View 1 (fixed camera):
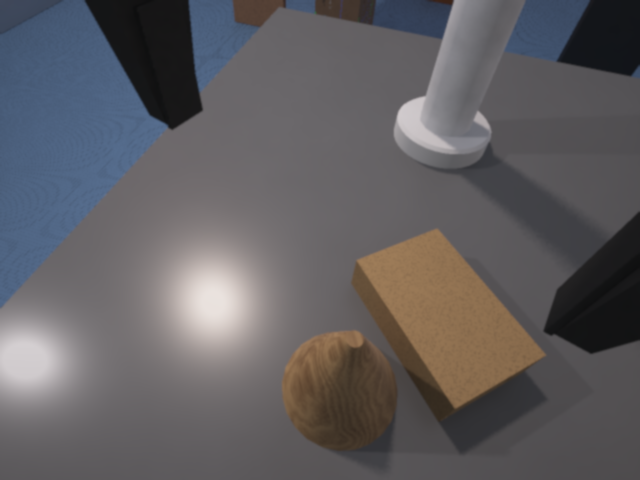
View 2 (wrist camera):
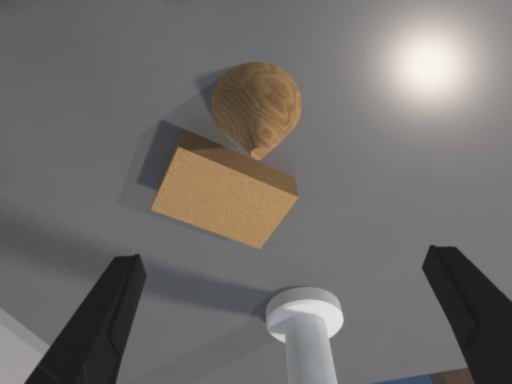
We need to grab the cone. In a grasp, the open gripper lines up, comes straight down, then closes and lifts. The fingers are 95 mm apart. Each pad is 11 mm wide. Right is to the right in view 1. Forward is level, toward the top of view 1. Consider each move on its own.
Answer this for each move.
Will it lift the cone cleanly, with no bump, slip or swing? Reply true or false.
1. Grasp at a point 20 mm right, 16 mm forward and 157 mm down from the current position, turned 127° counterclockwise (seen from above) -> true
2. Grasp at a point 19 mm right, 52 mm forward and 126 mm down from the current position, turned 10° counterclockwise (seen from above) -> false
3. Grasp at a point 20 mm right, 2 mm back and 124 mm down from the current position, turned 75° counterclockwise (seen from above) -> false
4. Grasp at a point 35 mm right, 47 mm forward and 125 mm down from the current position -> false
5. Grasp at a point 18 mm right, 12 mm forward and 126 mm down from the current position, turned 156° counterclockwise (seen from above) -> true
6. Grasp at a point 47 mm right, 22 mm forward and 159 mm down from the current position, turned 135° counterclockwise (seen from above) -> false
